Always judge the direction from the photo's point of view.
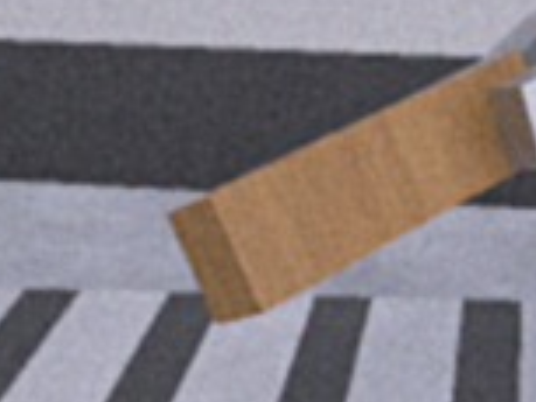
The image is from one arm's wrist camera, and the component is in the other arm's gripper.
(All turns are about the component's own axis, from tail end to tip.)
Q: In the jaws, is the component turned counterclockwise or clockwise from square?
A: Counterclockwise
